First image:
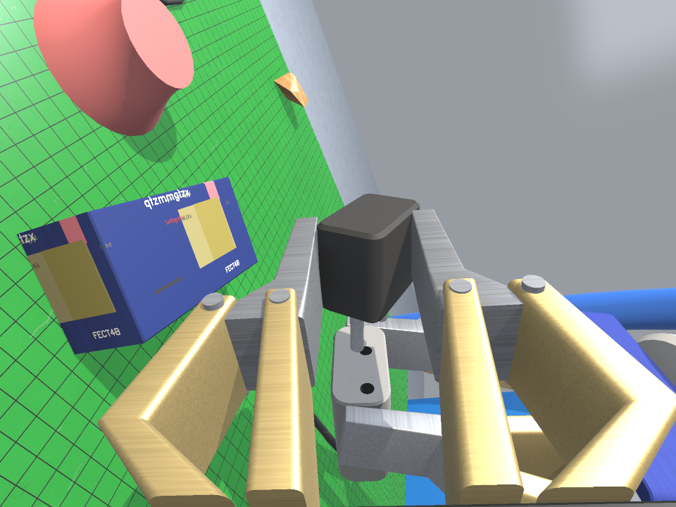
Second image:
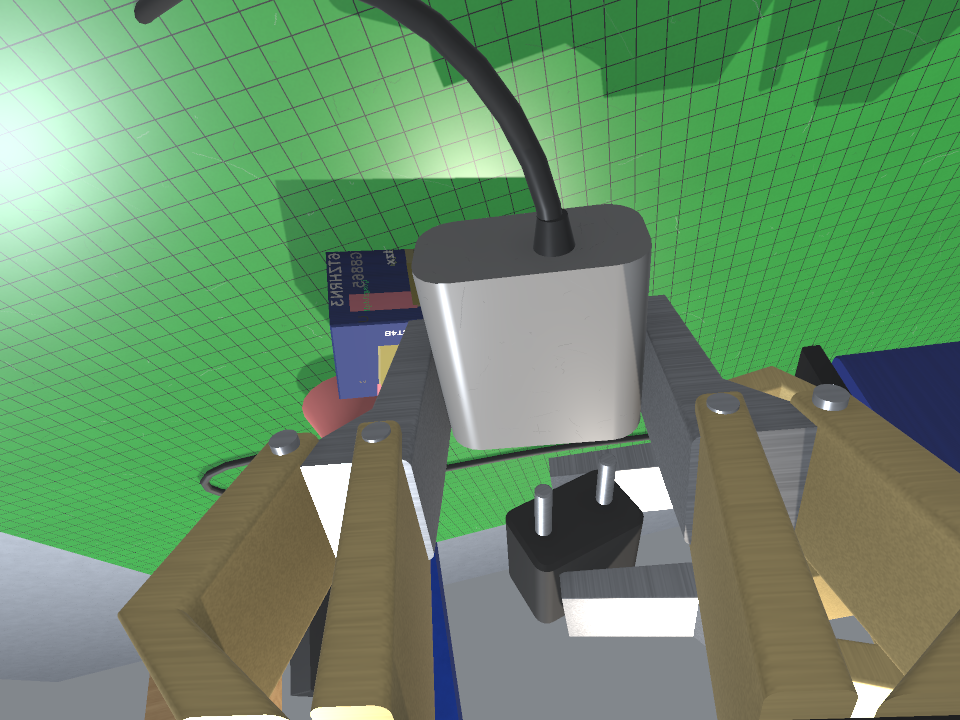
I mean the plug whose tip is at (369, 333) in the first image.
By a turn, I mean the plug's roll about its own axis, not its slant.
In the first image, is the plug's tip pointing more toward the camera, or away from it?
away
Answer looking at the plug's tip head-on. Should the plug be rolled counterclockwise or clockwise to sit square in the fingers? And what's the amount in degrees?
clockwise, 28°
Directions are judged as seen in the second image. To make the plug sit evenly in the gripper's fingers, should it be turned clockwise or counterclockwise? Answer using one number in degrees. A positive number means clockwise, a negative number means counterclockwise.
+28
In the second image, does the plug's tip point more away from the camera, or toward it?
toward
